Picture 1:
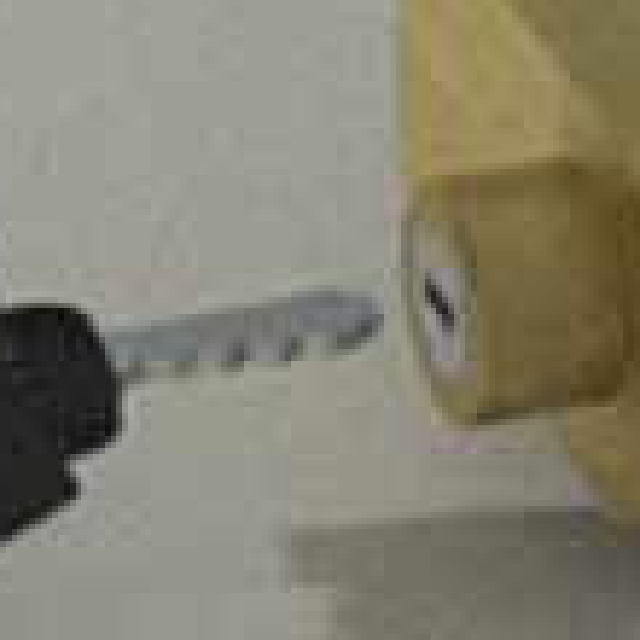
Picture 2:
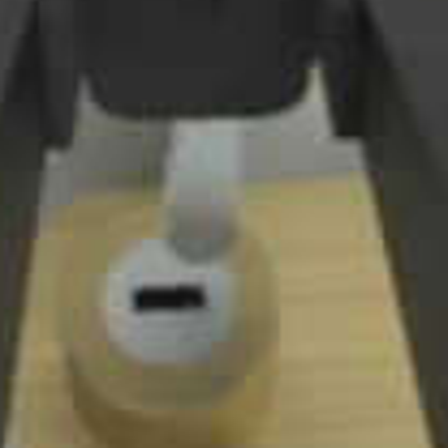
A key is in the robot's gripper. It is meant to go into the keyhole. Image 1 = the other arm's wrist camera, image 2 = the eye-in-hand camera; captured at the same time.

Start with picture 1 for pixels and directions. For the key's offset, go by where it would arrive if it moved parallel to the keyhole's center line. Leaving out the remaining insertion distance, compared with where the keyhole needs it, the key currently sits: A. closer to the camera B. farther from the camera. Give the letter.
B
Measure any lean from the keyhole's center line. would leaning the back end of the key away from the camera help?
no
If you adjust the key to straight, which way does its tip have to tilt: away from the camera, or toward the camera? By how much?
Away from the camera, 2 degrees
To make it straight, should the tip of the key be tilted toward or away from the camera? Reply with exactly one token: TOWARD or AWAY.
AWAY
